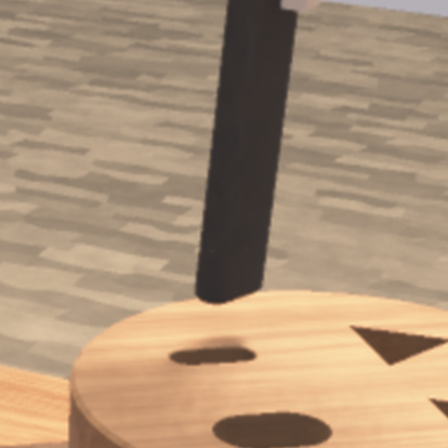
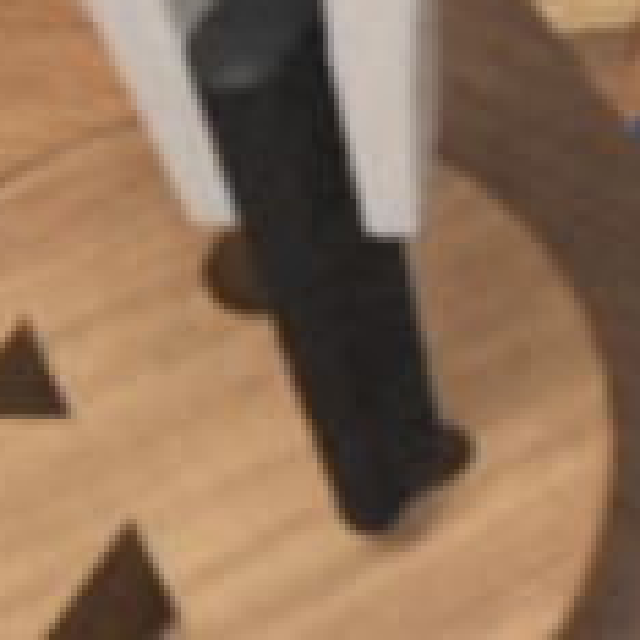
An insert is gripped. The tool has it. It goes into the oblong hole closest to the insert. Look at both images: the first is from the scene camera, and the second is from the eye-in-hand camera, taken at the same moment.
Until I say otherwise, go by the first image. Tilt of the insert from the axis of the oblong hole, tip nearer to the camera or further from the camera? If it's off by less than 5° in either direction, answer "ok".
ok
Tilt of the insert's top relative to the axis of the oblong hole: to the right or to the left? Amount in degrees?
Right, 3°
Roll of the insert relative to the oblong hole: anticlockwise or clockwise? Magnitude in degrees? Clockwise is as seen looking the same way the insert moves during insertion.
Anticlockwise, 35°
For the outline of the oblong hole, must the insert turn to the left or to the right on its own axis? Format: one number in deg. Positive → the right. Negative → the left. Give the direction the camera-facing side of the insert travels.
-35
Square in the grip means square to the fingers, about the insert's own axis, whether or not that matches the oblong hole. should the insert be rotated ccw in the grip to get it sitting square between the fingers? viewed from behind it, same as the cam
yes
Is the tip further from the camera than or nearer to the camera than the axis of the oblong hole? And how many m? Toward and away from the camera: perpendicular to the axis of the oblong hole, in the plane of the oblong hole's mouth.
Further, 0.0060 m
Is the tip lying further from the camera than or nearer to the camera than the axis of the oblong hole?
Further
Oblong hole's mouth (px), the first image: x=213, y=355
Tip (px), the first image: x=227, y=294
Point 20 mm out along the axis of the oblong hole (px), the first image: x=218, y=266
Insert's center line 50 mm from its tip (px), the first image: x=256, y=63
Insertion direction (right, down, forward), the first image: [-0.05, 0.91, 0.41]
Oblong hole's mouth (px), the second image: x=407, y=469
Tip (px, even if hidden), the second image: x=391, y=473
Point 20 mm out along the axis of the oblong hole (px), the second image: x=396, y=395
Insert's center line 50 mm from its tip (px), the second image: x=332, y=256
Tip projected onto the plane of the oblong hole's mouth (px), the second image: x=397, y=512
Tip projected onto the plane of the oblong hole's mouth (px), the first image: x=224, y=345
